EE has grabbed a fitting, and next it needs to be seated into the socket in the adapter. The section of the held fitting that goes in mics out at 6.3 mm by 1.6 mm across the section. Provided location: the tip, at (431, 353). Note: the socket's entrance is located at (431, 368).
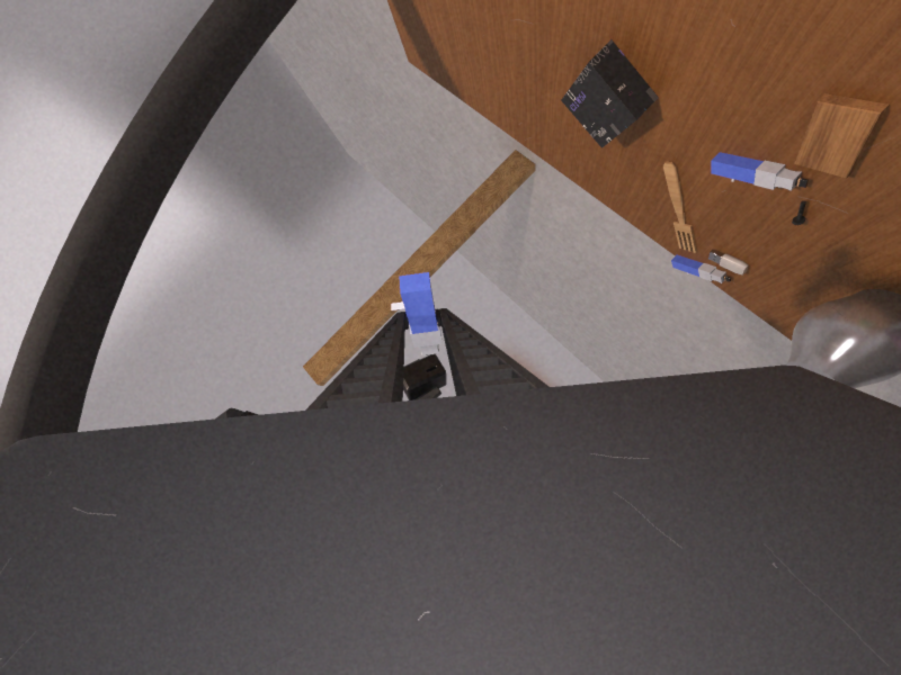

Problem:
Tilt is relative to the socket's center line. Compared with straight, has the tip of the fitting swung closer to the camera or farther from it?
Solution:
farther
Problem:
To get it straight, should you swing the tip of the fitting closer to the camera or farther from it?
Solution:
closer
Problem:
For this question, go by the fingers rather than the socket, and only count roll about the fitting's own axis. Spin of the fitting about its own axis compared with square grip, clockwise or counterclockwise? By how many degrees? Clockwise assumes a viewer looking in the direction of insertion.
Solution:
Can't tell exactly from this view: probably between 12.0° clockwise and 18.0° counterclockwise. I'd look again from closer, or from another side.
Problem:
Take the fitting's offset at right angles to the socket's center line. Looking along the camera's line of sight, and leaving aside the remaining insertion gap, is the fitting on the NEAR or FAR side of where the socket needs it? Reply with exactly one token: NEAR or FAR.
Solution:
NEAR
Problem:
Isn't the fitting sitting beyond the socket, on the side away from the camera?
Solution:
No
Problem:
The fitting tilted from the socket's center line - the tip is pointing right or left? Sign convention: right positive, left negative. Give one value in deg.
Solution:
3.9
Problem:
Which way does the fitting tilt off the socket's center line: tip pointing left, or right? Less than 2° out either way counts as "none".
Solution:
Right
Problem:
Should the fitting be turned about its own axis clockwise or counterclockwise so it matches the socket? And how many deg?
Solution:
Can't tell exactly from this view: somewhere between 8.0° counterclockwise and 38.0° counterclockwise. A closer look or another angle would help.
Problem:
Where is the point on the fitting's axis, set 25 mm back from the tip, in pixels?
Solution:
(425, 329)
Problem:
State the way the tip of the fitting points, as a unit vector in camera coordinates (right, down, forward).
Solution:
[0.08, 0.49, 0.87]
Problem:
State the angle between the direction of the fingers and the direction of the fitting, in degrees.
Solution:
49.1
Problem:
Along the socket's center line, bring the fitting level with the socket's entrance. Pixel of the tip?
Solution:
(432, 374)
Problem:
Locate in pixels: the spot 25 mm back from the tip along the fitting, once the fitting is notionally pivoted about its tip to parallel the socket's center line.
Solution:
(428, 325)
